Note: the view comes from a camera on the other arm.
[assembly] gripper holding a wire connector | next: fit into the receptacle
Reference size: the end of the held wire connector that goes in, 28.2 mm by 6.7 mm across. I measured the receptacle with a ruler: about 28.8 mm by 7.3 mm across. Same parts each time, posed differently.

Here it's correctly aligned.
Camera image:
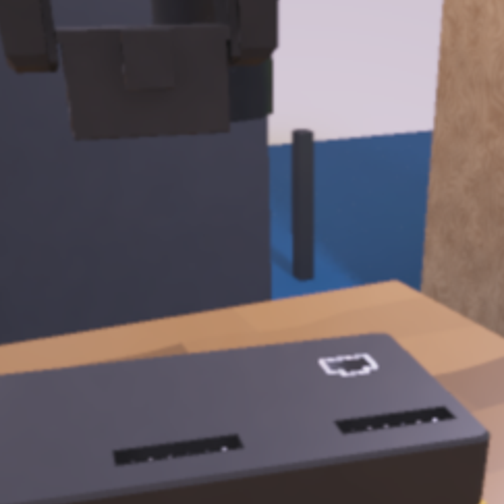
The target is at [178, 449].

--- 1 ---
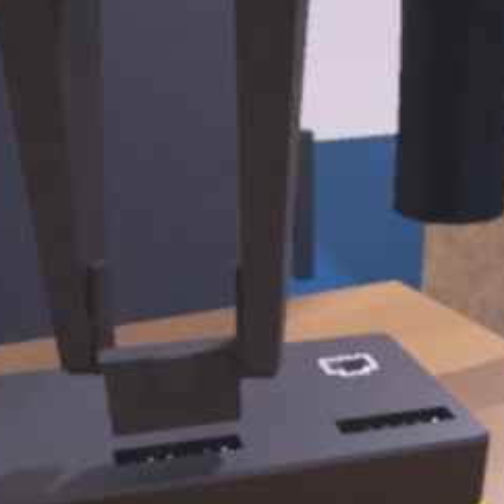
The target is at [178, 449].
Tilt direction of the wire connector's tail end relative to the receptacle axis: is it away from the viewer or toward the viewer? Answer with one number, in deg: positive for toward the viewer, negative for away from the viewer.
0

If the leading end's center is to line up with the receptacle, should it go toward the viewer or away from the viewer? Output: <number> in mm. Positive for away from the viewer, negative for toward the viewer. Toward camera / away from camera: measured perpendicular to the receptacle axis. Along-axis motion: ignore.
0.0

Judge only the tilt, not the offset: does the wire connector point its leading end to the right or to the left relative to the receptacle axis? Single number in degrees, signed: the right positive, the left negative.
0

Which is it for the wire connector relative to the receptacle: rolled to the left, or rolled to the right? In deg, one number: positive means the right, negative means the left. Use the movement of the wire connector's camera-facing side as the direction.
0

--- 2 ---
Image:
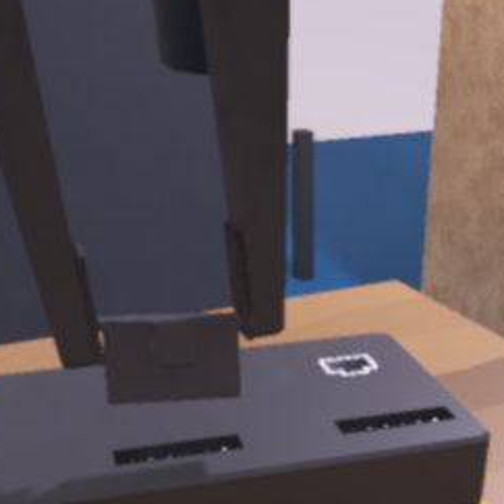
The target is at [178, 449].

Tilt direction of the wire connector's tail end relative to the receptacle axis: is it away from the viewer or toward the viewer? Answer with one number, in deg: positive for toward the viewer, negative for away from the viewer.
-11

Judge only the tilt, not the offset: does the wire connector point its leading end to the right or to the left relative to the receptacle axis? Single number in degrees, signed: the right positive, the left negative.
-2

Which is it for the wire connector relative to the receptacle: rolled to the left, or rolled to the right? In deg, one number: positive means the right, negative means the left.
-2

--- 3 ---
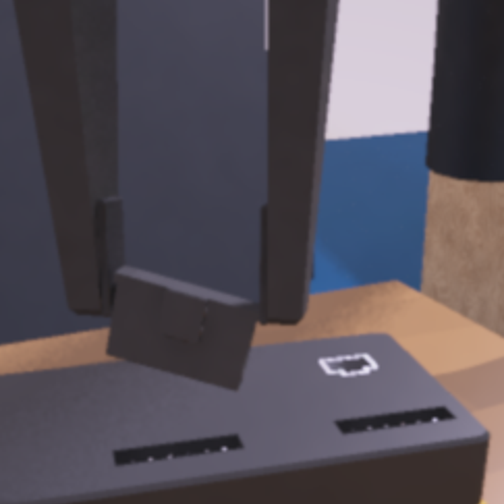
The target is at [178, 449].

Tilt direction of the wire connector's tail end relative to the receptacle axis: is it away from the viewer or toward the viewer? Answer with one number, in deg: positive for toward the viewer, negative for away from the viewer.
-3

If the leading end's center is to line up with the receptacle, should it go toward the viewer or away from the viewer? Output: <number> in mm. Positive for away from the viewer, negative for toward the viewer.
2.5

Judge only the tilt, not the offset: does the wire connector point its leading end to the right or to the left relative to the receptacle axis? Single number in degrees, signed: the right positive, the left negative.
-15

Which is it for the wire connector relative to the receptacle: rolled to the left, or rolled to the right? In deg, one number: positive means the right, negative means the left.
-22

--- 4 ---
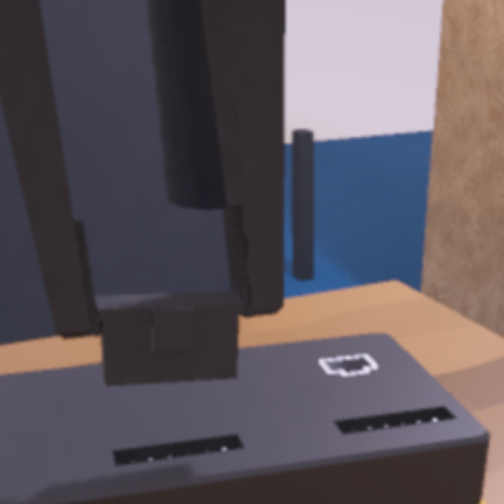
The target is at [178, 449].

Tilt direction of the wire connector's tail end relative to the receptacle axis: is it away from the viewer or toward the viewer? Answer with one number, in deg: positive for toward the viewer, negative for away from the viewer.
3

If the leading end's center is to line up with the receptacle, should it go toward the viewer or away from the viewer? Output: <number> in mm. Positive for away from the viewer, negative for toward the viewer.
-2.9

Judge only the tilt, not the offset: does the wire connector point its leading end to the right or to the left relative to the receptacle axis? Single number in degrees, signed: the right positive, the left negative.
-4

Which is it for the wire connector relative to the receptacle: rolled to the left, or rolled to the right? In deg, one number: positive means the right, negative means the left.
0

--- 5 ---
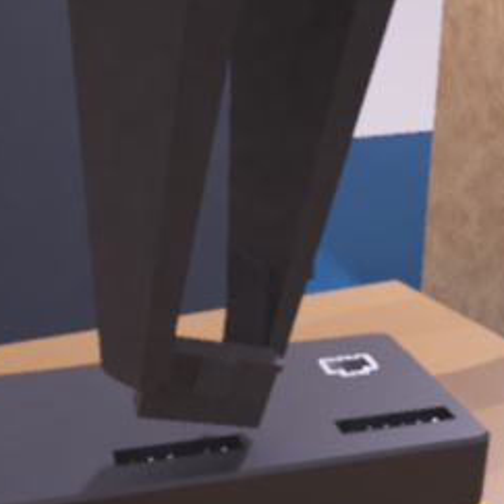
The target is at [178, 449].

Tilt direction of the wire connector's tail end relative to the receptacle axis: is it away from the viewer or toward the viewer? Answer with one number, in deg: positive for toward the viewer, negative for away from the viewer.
7

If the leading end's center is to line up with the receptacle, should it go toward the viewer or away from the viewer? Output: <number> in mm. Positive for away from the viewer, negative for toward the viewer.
-3.6

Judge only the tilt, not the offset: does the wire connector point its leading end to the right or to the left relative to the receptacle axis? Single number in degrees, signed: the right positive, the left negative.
-17

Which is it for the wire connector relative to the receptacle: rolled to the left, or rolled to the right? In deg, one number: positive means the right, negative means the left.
2

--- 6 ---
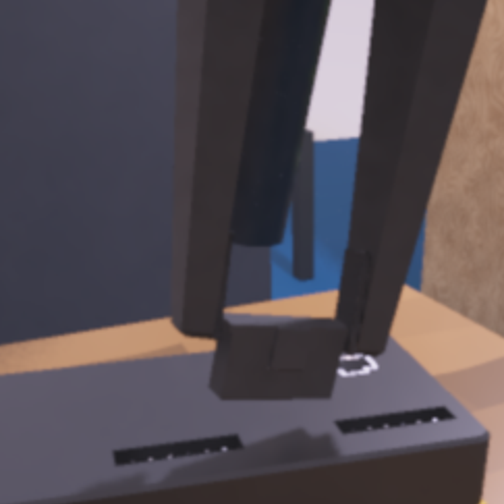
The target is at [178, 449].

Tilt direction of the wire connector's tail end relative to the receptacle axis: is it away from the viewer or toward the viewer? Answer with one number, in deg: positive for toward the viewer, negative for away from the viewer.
-3

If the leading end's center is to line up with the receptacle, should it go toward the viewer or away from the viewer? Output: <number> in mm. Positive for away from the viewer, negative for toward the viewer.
-6.0

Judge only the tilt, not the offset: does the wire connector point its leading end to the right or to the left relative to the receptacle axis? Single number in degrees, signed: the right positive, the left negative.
-13

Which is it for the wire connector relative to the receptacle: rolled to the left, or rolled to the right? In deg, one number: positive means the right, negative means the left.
12

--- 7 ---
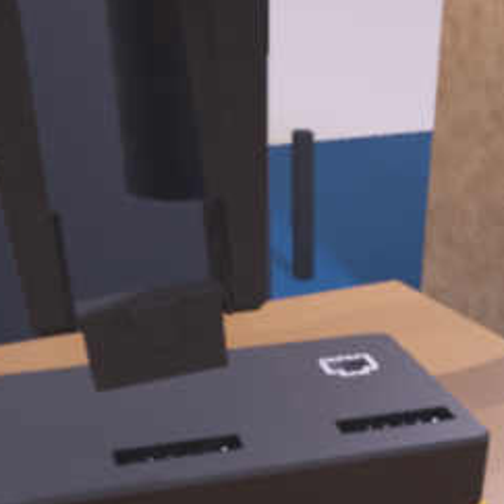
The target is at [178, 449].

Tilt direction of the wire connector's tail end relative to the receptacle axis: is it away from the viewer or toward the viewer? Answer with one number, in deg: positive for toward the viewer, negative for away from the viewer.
5

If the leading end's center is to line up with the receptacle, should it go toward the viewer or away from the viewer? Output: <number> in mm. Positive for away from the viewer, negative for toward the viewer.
0.3

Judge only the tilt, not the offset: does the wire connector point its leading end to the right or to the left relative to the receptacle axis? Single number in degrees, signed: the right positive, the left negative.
3

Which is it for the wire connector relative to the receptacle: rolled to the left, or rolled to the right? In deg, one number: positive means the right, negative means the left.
3
